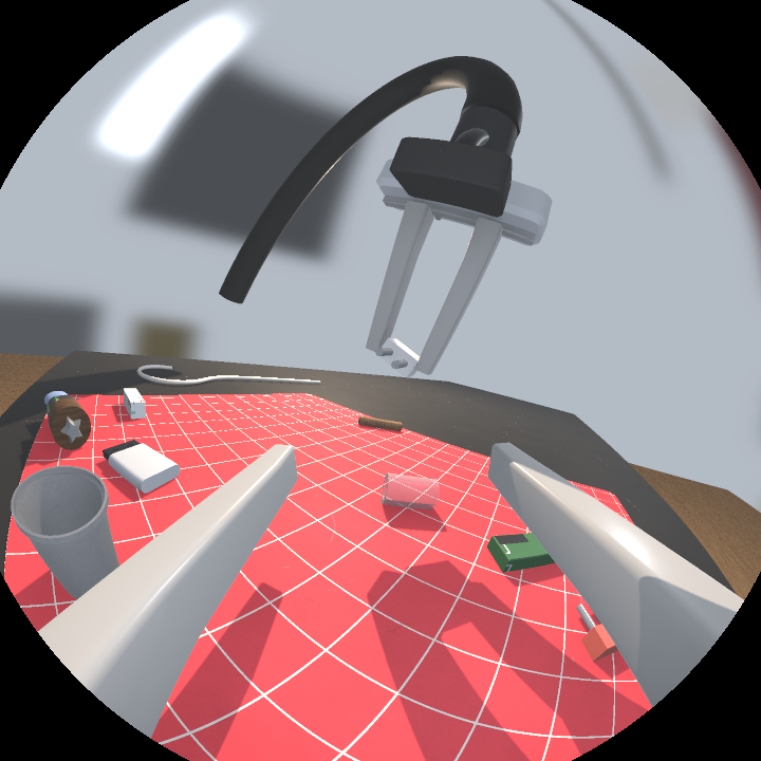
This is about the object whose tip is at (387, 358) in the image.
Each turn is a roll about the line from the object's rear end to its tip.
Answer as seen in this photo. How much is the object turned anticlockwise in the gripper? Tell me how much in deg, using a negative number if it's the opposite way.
-15
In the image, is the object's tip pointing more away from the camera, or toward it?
toward
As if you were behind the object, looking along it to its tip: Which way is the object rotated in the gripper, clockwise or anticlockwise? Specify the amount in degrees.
15 degrees anticlockwise
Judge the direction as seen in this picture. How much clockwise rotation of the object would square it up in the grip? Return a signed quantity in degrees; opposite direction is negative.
-15
